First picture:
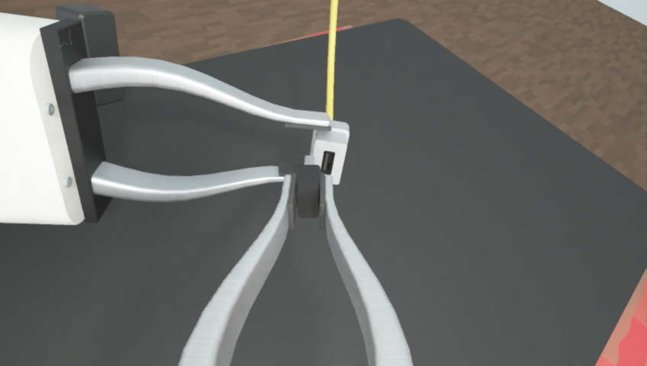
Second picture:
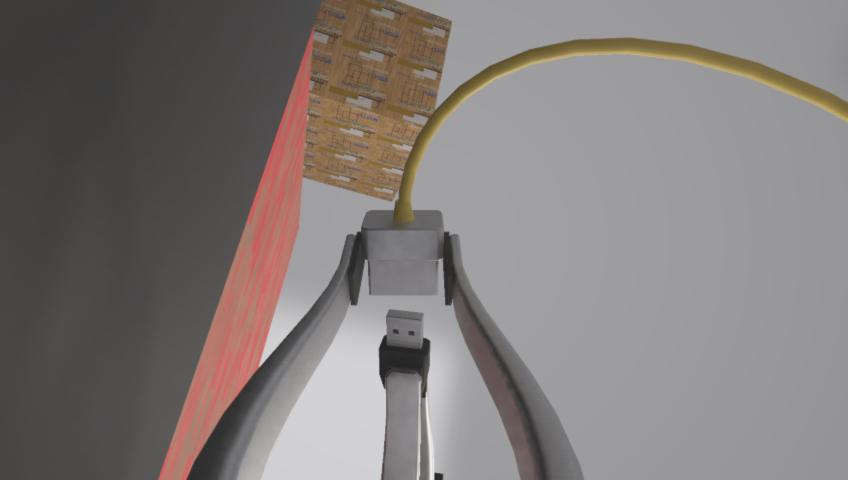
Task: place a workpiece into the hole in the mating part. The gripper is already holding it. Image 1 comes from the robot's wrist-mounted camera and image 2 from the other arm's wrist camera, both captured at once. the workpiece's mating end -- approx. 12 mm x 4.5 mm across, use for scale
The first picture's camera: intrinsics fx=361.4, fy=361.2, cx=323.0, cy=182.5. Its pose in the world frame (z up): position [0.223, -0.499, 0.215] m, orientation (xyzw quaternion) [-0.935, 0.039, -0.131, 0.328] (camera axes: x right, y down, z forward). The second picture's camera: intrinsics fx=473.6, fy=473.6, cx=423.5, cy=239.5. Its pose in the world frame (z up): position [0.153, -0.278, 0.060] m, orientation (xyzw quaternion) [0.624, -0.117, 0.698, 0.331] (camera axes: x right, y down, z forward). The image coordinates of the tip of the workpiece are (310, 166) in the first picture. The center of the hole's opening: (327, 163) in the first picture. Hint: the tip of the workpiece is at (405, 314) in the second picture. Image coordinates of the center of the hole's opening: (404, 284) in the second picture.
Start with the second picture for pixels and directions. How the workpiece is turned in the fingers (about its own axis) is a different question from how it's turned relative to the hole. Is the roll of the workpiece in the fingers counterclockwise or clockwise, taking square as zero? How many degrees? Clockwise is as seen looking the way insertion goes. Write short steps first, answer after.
Across its tip, its midline runs from (387, 312) to (422, 316)
Square in the fingers, that would run from (387, 312) to (422, 316)
So it's rolled about 0°
=> 0 deg
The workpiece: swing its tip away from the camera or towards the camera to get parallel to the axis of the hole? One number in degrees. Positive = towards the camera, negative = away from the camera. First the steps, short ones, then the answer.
Tip at (405, 314)
20 mm back along its center line: (404, 362)
If it were straight, that would be at (405, 363)
The difference has a component of 1.3 px away from the camera
At about 1.79 px/mm, that's 1.3 / 1.79 = 0.7 mm
Its rear end leans asin(0.7 / 20) = 2° that way, so its tip points towards the camera
=> -2
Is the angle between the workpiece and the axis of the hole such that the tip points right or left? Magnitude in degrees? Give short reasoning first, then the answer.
Tip at (405, 314)
20 mm back along its center line: (404, 362)
If it were straight, that would be at (405, 363)
The difference has a component of 1.2 px left
At about 2.87 px/mm, that's 1.2 / 2.87 = 0.4 mm
Its rear end leans asin(0.4 / 20) = 1° that way, so its tip points right
=> right, 1 deg
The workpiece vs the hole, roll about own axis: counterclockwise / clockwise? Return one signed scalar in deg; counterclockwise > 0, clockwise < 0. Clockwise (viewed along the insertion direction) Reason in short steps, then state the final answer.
Across its tip, its midline runs from (387, 312) to (422, 316)
Matched to the hole, that would run from (387, 313) to (423, 314)
So it's rolled about 9° counterclockwise
=> +9
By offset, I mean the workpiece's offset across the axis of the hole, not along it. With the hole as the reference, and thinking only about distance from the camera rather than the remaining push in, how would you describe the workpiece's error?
Closer to the camera than the target
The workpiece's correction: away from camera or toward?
Away from the camera.
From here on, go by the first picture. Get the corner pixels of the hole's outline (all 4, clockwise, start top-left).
(324, 150), (334, 152), (330, 174), (320, 173)
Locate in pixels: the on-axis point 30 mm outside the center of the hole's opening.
(325, 197)
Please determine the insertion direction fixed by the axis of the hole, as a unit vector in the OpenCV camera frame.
[0.03, -0.52, 0.85]
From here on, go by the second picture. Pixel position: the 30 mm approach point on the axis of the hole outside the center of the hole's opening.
(405, 356)
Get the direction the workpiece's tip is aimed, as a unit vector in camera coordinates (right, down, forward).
[0.02, -0.91, -0.42]
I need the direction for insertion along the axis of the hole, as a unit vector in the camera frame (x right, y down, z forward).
[0.00, -0.92, -0.38]
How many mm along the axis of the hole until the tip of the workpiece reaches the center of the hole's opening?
6.8 mm
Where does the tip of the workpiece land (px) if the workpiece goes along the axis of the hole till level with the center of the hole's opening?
(404, 296)
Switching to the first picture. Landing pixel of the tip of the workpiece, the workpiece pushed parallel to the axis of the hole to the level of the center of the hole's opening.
(311, 159)
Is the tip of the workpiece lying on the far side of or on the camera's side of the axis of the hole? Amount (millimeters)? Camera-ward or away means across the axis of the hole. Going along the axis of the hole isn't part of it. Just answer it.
camera's side, 1.0 mm
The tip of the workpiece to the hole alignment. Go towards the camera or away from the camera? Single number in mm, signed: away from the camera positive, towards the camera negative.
+1.0
